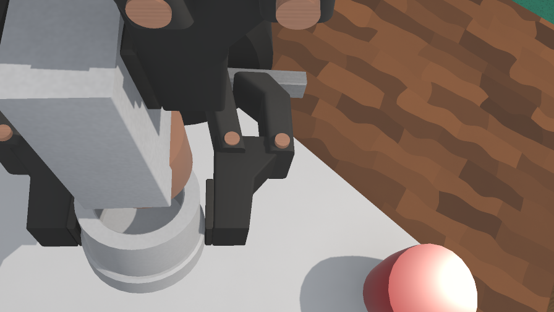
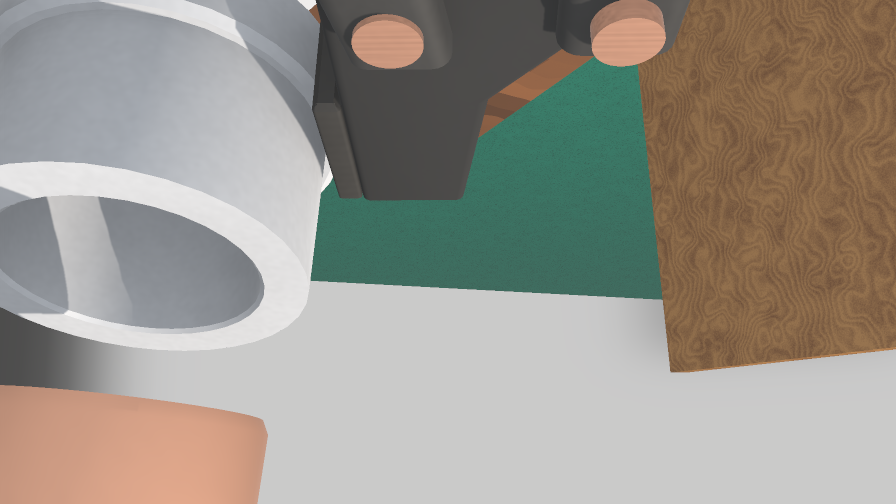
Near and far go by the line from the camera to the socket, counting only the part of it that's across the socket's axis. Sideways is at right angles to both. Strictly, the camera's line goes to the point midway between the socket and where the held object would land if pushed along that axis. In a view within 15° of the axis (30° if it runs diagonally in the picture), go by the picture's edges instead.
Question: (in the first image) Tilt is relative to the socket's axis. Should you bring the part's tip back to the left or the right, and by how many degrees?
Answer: The left, 8.1°
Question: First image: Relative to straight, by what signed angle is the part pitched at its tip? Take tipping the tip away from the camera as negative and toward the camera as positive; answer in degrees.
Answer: -13.2°
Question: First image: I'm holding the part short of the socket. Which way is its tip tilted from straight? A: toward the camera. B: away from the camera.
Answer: B
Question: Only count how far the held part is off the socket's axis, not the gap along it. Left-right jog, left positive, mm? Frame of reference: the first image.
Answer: 2.9 mm
